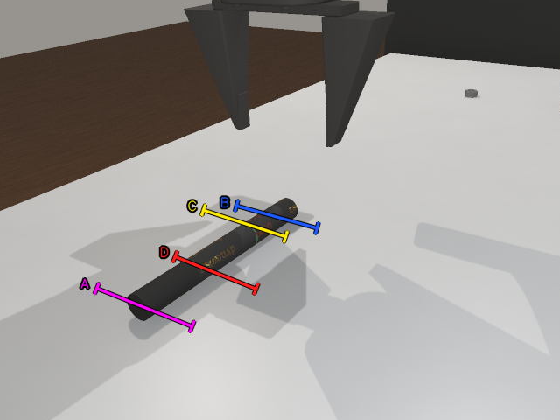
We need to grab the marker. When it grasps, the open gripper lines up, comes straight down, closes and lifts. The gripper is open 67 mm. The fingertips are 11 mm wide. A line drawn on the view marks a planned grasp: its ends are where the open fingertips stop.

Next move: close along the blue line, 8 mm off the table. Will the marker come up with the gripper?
Yes.
